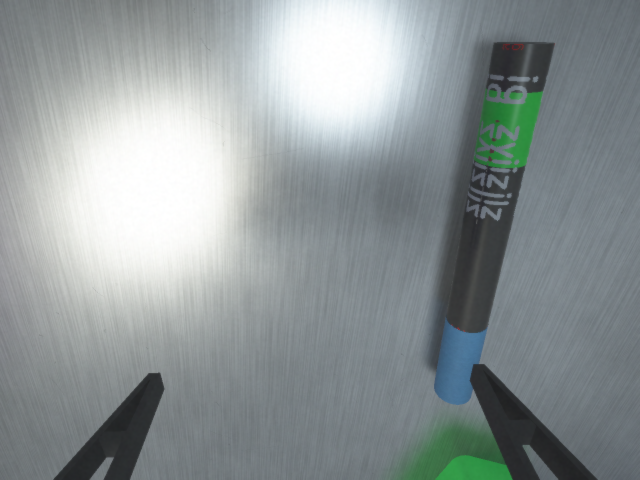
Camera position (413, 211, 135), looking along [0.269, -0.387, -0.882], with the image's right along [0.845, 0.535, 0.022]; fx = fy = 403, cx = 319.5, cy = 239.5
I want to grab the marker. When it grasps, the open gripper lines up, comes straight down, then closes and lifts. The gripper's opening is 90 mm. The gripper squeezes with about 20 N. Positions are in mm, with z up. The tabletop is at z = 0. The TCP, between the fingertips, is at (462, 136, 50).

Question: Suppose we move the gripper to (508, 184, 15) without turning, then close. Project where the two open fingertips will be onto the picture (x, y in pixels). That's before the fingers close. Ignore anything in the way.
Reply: (370, 265) and (624, 259)

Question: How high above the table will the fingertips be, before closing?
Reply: 15 mm

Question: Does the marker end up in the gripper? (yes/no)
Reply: no

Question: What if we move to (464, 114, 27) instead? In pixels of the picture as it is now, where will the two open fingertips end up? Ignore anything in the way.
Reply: (165, 368) and (412, 361)

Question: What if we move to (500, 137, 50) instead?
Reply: (278, 421) and (563, 413)

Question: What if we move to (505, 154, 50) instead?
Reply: (320, 395) and (616, 387)
